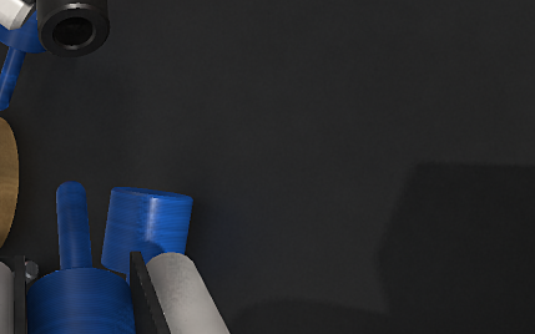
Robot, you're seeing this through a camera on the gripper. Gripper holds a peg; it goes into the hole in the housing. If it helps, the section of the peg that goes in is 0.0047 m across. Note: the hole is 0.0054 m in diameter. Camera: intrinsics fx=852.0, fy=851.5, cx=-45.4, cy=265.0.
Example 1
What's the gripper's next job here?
Swing the peg's back end 2° to the far side, pivoting on its tip. Move the peg 2.4 mm right and 22.9 mm to the near side. Then slide it straight in.
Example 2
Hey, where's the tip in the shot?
(70, 184)
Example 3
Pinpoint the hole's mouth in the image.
(74, 33)
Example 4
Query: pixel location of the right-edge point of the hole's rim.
(93, 31)
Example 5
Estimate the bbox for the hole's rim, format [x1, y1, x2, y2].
[54, 18, 93, 47]
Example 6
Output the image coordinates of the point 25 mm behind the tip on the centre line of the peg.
(80, 321)
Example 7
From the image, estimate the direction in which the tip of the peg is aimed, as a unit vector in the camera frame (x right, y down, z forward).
[0.02, -0.83, 0.56]
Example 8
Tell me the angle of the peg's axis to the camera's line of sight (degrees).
51°
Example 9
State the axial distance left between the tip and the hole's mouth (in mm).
9.1 mm
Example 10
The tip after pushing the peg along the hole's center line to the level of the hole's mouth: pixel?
(66, 139)
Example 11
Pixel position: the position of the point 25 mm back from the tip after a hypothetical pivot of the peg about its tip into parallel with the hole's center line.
(81, 324)
